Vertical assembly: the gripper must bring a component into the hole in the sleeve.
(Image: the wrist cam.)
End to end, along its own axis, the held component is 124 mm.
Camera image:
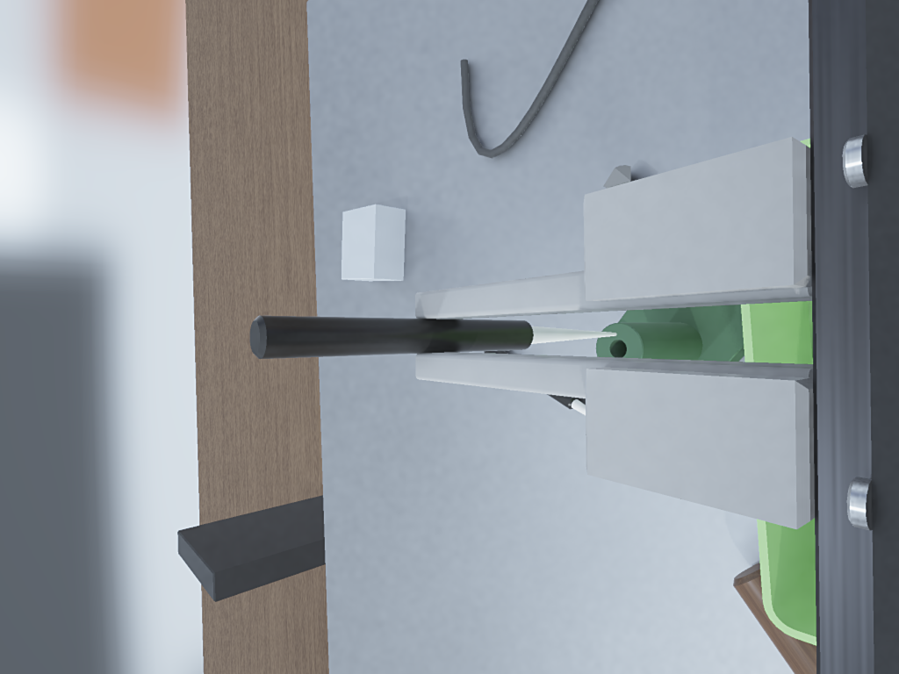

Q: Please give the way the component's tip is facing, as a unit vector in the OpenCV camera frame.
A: [0.79, 0.00, 0.62]
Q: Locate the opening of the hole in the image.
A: (618,348)
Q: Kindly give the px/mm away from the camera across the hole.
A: 2.2
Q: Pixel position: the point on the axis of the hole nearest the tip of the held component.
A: (588,350)
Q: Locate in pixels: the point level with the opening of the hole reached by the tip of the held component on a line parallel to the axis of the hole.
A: (644,333)
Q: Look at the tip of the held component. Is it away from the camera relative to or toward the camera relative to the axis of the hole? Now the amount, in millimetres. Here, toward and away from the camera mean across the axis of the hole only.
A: 11.4 mm toward
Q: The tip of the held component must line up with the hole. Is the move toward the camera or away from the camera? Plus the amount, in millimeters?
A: 11.4 mm away
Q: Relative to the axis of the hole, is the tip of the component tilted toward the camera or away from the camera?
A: toward
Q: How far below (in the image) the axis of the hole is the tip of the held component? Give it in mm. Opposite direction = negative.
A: -5.6
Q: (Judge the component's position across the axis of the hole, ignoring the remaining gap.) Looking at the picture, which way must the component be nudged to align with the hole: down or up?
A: Down
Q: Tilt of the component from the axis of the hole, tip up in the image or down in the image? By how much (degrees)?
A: 1 deg down
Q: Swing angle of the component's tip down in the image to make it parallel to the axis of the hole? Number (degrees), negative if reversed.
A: -1
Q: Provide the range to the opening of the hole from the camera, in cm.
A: 20.8 cm
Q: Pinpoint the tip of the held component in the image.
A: (615,334)
